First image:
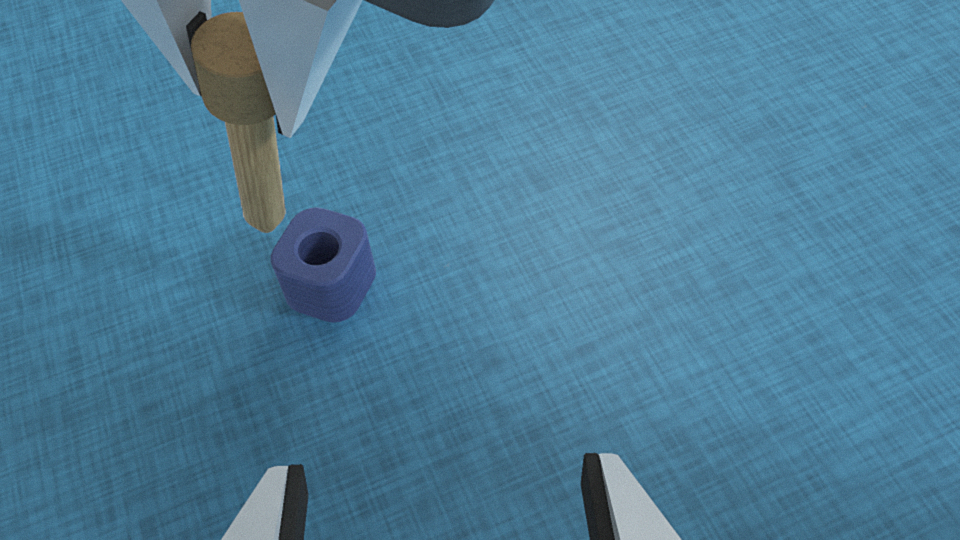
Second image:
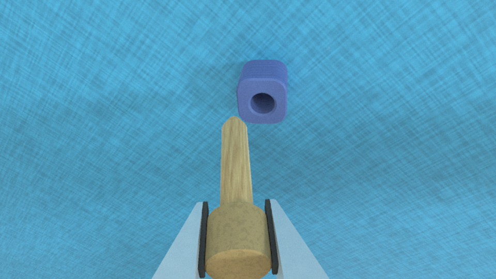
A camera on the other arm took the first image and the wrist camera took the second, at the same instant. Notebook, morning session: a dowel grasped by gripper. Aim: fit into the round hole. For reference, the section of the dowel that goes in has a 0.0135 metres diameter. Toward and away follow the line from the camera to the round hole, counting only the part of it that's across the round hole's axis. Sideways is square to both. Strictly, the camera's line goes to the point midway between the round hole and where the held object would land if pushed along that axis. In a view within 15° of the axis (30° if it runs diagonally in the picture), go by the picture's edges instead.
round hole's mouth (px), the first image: (317, 246)
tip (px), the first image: (266, 225)
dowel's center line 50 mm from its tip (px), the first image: (251, 129)
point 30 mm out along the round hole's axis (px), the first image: (299, 190)
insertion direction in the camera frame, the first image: [0.05, 0.56, 0.82]
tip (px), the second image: (234, 120)
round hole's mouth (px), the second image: (262, 104)
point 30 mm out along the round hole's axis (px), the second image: (257, 138)
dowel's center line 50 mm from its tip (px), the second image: (236, 189)
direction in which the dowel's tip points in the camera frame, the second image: [-0.05, -0.63, 0.77]
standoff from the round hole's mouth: 10.2 mm
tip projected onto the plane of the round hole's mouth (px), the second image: (236, 110)
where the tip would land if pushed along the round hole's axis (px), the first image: (273, 243)
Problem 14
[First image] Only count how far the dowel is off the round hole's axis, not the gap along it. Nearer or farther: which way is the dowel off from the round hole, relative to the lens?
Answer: Farther
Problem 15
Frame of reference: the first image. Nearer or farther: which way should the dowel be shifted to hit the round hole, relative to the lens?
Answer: Nearer
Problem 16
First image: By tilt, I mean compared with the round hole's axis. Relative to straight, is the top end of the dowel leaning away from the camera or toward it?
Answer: It leans 7 degrees toward the camera.
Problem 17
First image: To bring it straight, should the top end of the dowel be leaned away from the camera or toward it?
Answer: Lean it 7 degrees away from the camera.
